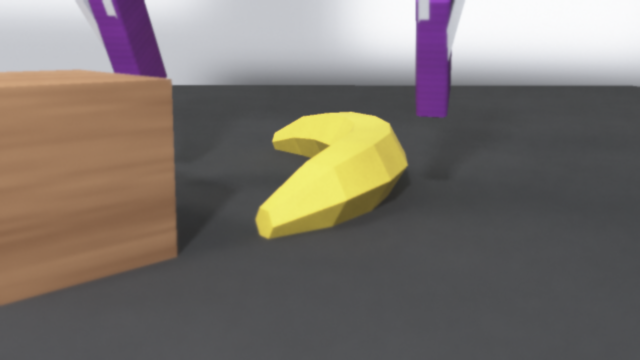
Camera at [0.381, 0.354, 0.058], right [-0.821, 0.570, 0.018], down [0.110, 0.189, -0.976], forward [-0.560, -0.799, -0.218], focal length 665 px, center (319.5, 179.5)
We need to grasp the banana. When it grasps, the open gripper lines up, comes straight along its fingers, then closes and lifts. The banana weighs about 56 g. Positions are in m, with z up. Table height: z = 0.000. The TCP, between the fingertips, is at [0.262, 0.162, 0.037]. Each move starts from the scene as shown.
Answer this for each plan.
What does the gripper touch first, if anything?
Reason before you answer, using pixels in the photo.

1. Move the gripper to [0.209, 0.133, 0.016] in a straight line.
Path of the gripper's tip: [282, 94] to [354, 132]
Height above the table: 0.037 m to 0.016 m
Nothing is in the way.
Answer: Nothing

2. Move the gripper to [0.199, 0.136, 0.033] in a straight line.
Path of the gripper's tip: [282, 94] to [378, 92]
Height above the table: 0.037 m to 0.033 m
Nothing is in the way.
Answer: Nothing
